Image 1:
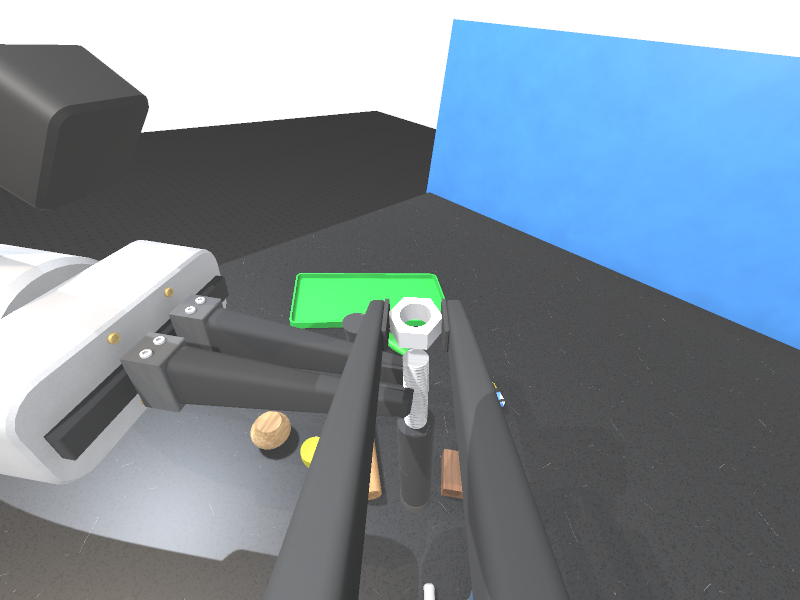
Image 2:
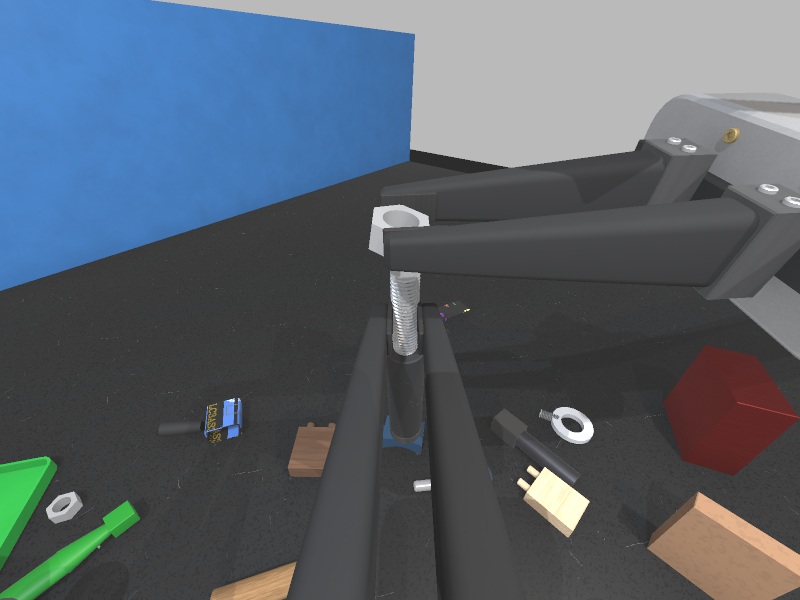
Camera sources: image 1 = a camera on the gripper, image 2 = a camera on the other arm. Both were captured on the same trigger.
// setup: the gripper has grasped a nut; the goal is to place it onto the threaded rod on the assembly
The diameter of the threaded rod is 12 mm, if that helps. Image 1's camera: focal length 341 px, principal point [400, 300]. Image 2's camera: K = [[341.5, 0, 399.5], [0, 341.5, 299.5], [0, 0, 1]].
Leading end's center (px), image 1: [415, 330]
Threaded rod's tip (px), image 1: [415, 357]
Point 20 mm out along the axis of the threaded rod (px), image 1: [415, 321]
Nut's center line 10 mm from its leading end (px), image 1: [415, 315]
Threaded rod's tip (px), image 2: [405, 271]
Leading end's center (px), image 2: [396, 244]
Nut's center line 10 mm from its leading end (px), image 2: [401, 220]
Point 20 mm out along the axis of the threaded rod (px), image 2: [404, 226]
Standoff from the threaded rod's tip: 12.6 mm
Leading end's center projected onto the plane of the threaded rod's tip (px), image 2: [397, 272]
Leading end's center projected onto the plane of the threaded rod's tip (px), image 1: [415, 352]
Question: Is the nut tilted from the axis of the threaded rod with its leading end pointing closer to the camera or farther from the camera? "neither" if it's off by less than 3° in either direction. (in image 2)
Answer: neither
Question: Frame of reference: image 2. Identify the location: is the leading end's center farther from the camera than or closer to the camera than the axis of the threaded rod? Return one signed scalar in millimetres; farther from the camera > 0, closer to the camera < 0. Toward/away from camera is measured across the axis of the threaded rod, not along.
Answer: -0.4
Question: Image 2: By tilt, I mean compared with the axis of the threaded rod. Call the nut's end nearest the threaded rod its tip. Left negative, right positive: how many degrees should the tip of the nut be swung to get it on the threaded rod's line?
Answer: 10°
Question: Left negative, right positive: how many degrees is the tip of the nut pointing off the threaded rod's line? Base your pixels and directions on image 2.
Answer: -10°
